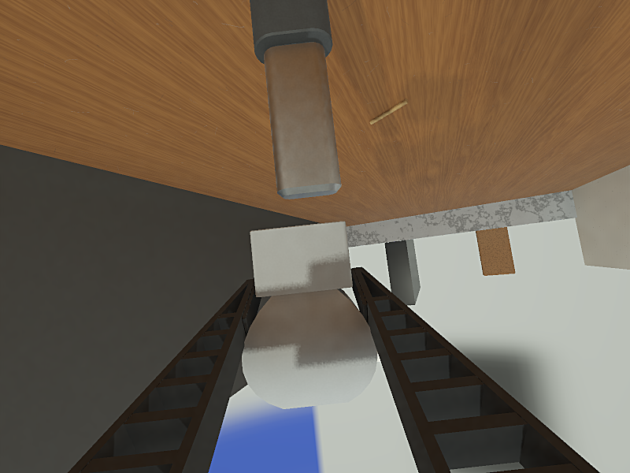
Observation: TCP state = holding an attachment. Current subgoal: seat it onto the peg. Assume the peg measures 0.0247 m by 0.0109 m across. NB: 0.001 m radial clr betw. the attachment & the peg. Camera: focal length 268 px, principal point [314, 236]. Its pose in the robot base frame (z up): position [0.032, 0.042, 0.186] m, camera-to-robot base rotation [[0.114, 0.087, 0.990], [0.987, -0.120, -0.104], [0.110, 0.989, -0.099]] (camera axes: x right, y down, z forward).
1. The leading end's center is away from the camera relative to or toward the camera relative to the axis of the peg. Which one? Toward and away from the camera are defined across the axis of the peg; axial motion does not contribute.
away

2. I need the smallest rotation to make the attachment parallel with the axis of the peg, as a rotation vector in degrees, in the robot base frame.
[-1, -2, 0]

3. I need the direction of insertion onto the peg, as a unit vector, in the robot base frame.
[0.00, 0.00, -1.00]

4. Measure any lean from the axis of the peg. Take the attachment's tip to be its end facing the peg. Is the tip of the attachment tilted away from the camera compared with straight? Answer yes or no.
no

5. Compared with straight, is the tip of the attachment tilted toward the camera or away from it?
The tip is tilted 2° toward the camera.

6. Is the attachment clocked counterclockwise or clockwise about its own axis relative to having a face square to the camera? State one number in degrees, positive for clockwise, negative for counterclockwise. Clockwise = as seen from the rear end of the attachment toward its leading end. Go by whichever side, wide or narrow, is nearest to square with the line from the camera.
-3

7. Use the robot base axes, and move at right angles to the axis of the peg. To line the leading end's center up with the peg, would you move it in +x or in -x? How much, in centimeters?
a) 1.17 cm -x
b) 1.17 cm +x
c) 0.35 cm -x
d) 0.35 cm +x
c

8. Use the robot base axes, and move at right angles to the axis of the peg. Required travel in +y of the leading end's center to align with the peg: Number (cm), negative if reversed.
0.60

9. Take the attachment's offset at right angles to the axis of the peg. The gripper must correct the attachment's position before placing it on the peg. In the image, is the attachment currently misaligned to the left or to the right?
To the left
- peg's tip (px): [309, 194]
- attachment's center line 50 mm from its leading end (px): [312, 358]
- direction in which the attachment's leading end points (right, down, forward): [-0.11, -0.99, 0.06]

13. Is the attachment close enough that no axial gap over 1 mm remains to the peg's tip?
no
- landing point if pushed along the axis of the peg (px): [296, 199]
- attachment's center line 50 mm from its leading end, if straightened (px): [313, 360]
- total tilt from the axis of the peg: 2°
